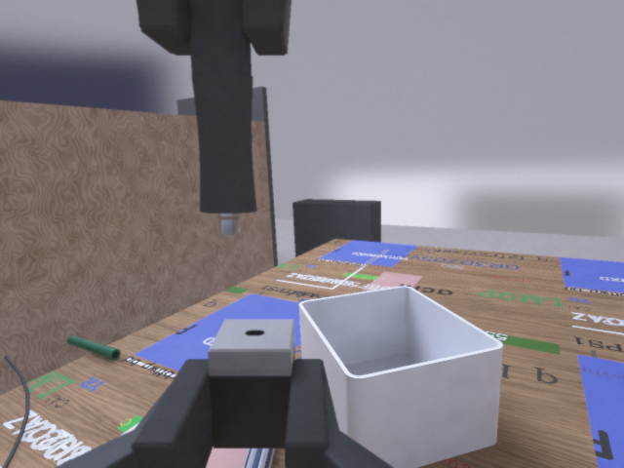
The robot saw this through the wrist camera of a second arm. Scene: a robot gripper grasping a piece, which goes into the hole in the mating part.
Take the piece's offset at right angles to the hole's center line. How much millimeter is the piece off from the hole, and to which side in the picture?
5 mm to the left

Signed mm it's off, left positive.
5 mm

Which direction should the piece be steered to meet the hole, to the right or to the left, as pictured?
It should be steered to the right.

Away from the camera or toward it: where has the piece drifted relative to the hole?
Away from it
